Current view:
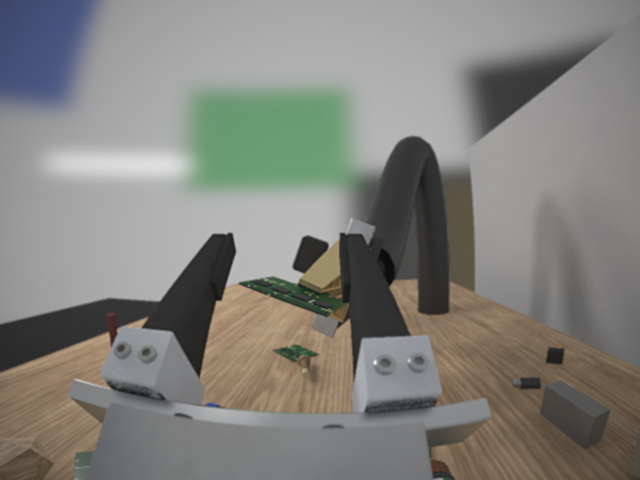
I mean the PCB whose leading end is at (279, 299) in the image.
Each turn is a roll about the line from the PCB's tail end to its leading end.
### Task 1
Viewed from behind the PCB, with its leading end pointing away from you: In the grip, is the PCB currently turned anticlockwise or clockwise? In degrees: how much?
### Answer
clockwise, 6°
